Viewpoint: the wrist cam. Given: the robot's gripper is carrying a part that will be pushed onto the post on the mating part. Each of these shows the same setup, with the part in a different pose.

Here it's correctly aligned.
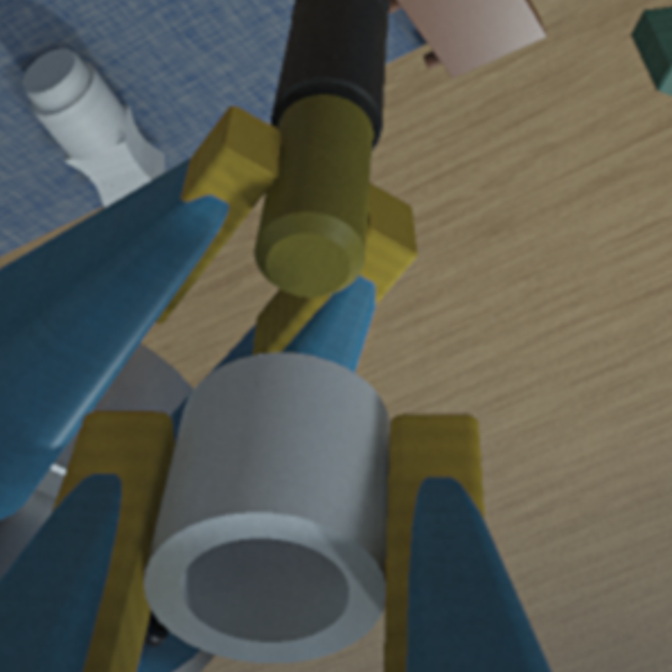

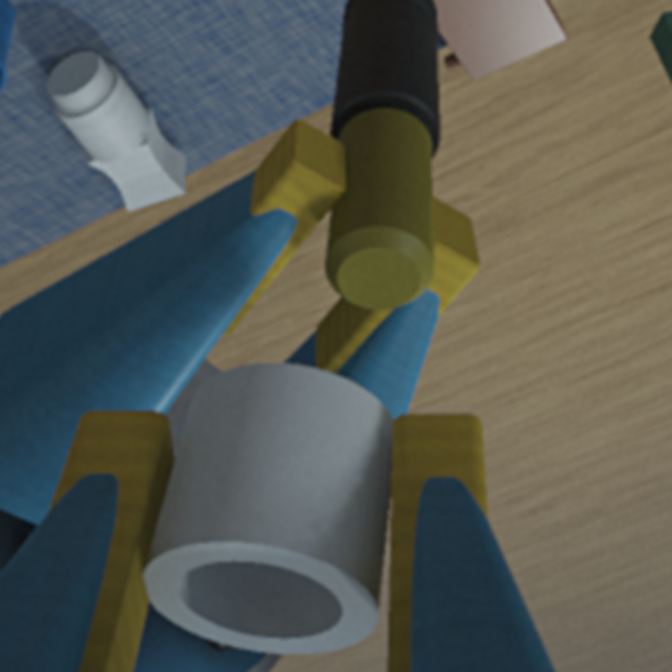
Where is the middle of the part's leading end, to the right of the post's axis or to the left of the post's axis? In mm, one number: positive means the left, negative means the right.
9.6
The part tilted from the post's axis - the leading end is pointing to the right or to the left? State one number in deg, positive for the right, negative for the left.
4
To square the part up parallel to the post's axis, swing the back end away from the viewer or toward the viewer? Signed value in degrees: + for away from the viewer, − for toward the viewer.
-8
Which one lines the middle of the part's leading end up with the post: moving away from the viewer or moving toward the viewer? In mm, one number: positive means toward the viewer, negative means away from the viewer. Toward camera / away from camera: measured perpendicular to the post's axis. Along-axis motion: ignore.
-3.2
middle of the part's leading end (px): (294, 422)
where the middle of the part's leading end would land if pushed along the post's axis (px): (314, 258)
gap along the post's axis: 25.5 mm

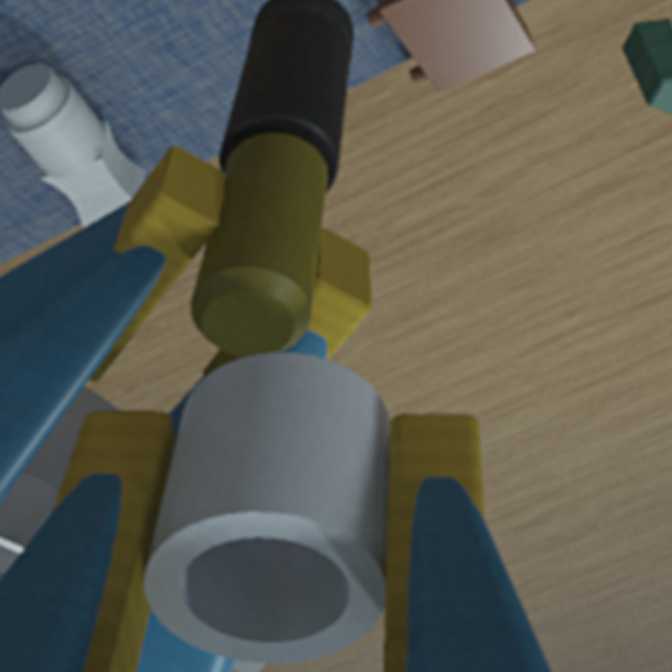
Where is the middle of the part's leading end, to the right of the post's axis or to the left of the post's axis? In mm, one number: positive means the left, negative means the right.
-6.9
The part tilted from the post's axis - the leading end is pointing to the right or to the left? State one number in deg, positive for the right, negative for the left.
0
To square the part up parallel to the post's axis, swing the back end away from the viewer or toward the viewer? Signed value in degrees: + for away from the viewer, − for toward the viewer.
0
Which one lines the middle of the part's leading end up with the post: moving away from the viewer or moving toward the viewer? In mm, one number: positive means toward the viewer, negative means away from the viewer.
0.2
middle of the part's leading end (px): (287, 425)
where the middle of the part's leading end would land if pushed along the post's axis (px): (299, 332)
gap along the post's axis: 13.4 mm

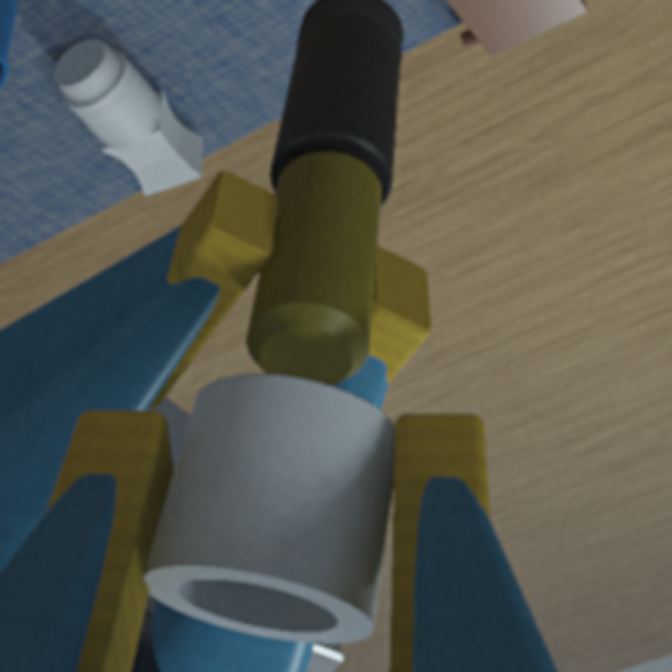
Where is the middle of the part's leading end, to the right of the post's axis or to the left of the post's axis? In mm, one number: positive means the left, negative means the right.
-0.1
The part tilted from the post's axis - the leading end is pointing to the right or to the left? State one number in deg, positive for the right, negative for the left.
4
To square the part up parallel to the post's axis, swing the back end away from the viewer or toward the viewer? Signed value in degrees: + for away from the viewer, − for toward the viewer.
-14
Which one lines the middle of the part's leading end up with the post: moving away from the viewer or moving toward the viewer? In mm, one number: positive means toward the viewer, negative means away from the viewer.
-1.7
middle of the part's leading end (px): (297, 419)
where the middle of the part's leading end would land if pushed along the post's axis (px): (307, 351)
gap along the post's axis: 9.2 mm

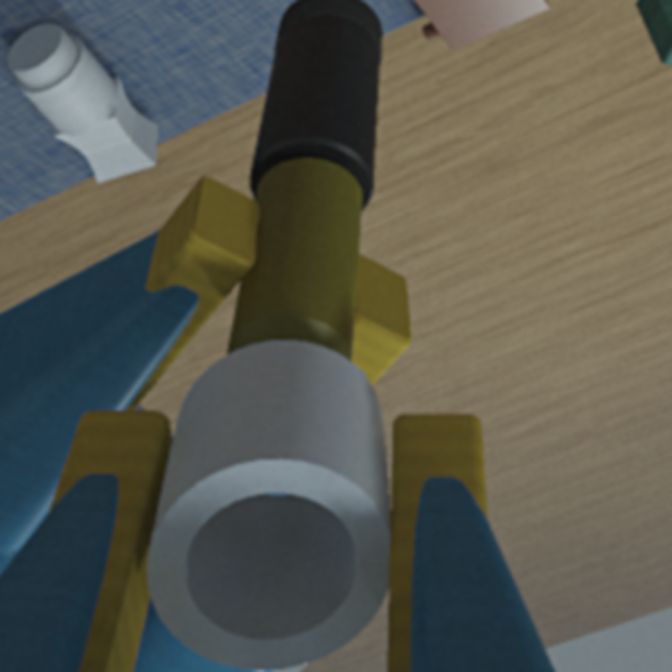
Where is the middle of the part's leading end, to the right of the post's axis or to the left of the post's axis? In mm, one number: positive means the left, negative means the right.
-0.1
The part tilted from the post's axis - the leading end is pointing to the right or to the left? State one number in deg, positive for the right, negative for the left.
-2
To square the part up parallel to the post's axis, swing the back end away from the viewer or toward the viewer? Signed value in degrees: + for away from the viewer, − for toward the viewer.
18
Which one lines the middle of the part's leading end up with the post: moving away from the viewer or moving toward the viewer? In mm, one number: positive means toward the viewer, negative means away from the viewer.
0.2
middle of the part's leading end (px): (281, 431)
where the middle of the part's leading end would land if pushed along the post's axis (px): (288, 372)
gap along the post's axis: 7.7 mm

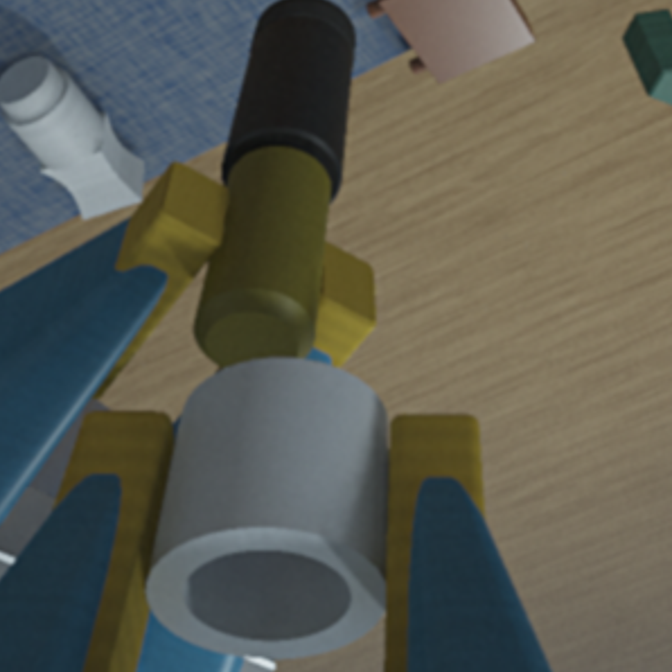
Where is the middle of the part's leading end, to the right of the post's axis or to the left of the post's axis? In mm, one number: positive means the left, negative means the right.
-5.6
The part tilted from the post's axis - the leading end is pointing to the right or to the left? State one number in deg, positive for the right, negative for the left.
-1
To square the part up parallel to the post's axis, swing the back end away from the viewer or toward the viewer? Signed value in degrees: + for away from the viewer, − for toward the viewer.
-3
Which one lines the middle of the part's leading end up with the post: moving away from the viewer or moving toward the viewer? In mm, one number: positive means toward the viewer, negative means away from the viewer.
-1.0
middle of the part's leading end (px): (285, 423)
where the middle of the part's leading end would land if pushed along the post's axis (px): (295, 345)
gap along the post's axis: 10.9 mm

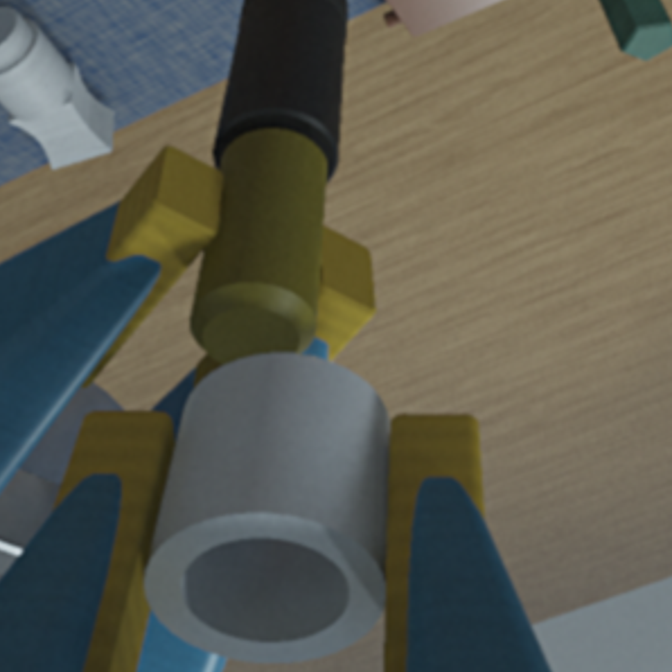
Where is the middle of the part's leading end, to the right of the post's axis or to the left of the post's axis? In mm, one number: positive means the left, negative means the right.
-5.6
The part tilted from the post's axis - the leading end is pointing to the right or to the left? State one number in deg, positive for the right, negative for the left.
2
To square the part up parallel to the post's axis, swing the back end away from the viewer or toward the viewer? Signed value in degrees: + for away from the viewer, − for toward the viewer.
4
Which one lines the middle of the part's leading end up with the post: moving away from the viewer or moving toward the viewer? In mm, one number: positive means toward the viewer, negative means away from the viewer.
3.5
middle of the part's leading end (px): (287, 425)
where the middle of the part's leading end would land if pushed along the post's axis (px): (293, 361)
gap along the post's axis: 8.4 mm

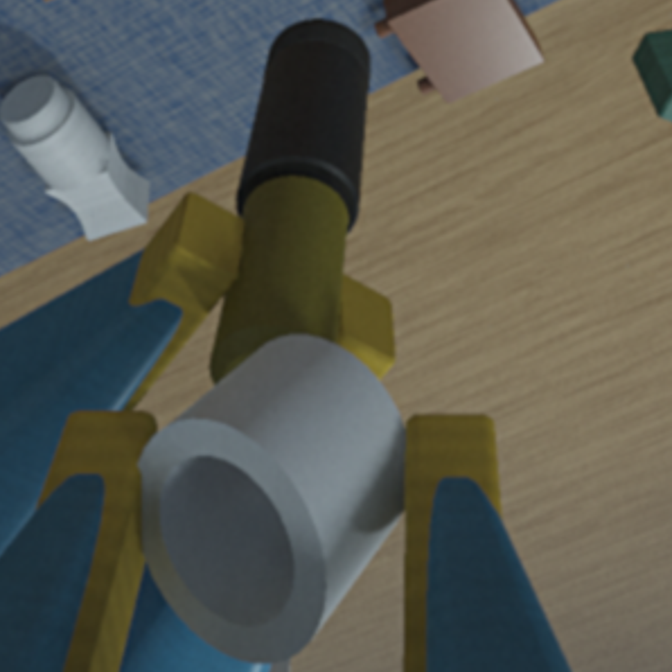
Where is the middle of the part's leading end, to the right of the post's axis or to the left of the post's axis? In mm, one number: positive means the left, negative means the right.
-7.1
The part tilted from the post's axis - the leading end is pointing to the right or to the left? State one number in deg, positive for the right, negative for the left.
30
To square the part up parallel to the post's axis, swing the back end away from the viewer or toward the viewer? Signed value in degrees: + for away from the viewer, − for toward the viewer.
16
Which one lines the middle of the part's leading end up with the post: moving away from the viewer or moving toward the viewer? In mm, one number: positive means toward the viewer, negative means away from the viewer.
-1.2
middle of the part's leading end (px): (321, 437)
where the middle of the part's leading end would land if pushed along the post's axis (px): (326, 383)
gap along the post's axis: 7.2 mm
